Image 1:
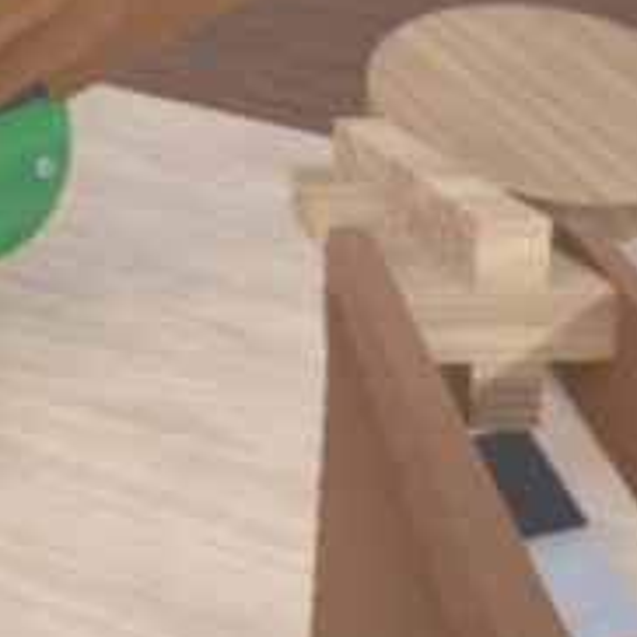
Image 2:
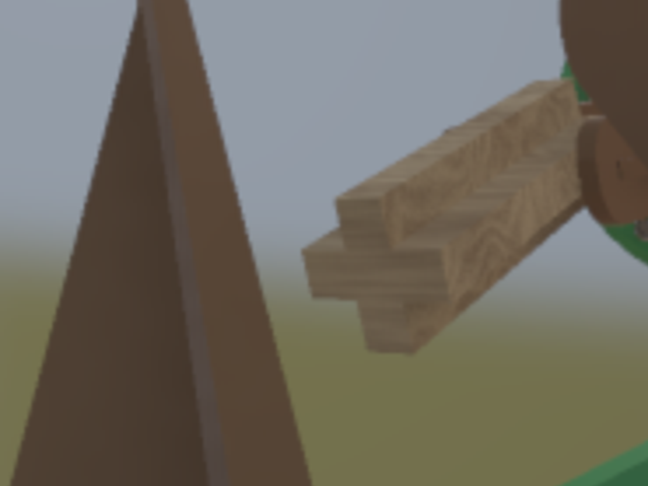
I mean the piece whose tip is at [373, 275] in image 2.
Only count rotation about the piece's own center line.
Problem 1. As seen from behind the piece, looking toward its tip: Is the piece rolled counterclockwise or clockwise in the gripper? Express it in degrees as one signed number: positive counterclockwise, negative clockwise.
0

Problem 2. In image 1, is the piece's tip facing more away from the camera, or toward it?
away
